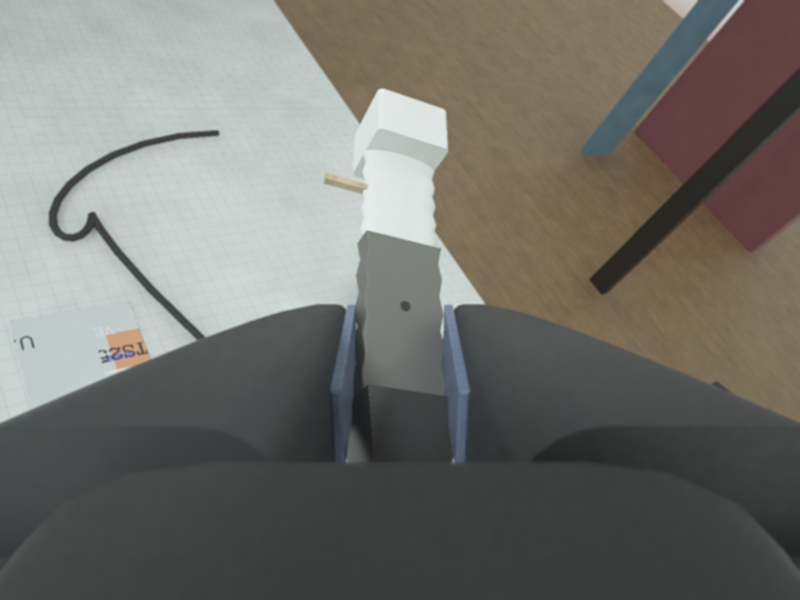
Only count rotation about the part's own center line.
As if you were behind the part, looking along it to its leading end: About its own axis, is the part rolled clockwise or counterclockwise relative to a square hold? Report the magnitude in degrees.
clockwise, 23.7 deg
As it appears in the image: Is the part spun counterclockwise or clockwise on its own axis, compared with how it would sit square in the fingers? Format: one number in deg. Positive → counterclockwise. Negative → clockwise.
-23.7
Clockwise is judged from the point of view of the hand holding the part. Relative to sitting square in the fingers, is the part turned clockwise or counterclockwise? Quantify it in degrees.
clockwise, 23.7 deg
